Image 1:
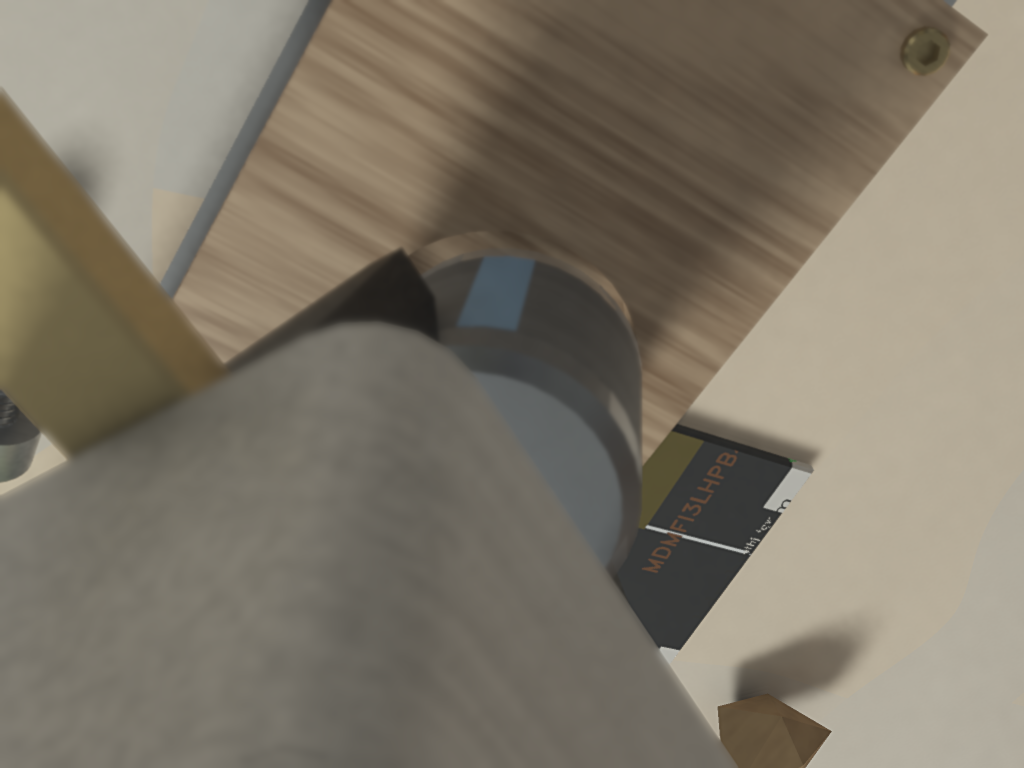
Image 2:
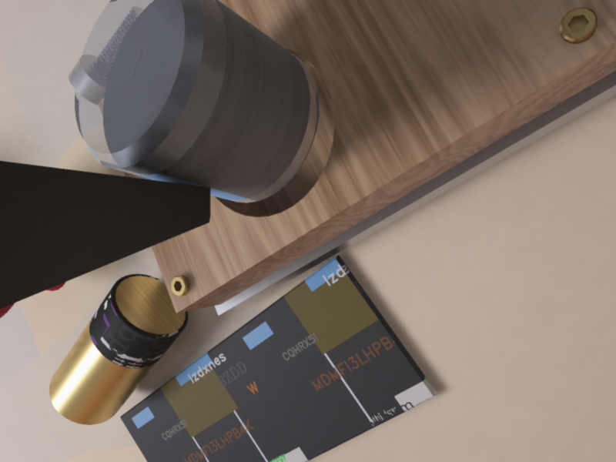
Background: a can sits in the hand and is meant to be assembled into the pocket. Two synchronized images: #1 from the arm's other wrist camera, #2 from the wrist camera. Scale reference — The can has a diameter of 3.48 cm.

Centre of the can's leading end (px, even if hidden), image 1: (509, 369)
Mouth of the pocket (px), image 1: (492, 368)
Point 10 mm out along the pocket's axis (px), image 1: (495, 406)
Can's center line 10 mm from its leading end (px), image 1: (500, 402)
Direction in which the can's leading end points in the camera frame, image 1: [0.11, -0.42, 0.90]
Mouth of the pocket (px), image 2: (259, 132)
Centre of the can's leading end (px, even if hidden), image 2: (260, 129)
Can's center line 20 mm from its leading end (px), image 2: (192, 96)
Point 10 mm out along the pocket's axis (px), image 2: (231, 124)
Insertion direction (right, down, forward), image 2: [0.50, 0.00, 0.87]
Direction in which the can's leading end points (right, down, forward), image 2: [0.58, 0.14, 0.80]
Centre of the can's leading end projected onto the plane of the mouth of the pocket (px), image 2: (268, 131)
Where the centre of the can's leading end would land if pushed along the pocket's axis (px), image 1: (508, 359)
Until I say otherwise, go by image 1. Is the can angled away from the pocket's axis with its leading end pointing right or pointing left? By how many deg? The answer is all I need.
8.7° right
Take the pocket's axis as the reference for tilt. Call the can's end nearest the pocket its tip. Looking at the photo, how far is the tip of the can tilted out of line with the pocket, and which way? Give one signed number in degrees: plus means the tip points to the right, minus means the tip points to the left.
8.7°
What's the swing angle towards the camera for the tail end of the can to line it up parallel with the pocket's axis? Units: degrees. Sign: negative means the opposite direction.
-4.9
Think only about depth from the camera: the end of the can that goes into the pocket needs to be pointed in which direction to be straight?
Toward the camera
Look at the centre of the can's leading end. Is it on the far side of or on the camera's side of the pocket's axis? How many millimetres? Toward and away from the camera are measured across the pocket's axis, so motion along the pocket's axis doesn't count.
1 mm to the camera's side
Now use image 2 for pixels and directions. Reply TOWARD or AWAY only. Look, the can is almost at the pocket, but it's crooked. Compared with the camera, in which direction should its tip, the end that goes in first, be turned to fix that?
AWAY
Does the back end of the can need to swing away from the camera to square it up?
No
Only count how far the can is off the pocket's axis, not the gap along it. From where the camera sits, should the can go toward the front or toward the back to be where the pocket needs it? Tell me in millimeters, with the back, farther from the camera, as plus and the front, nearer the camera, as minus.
+2 mm
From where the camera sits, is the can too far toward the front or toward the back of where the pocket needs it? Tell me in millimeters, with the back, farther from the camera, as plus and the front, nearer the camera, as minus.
-2 mm
